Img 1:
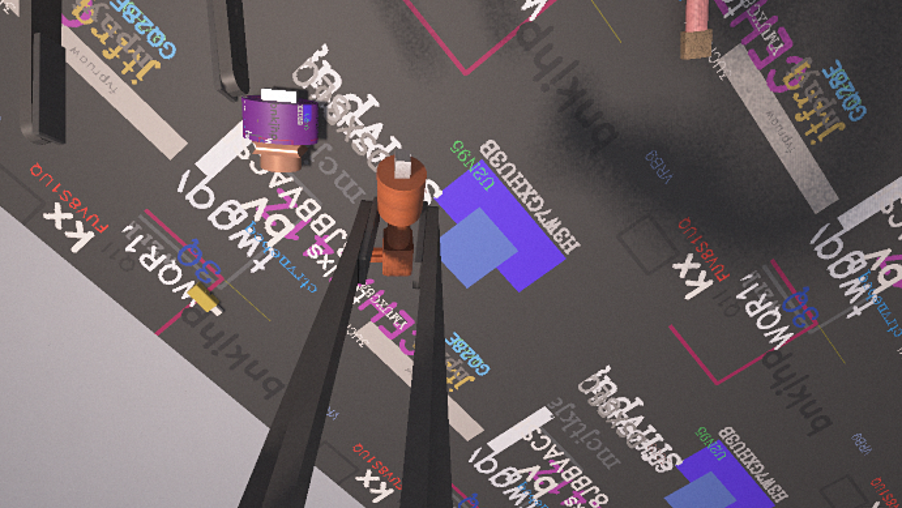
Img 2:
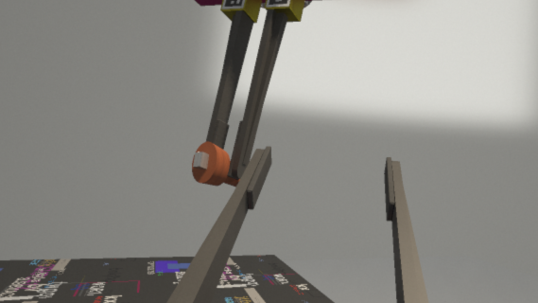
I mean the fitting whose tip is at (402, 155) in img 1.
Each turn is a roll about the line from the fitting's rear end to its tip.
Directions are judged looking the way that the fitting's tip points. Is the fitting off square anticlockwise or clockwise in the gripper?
clockwise

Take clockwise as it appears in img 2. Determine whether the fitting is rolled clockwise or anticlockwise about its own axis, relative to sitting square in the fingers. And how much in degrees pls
anticlockwise, 7.3°
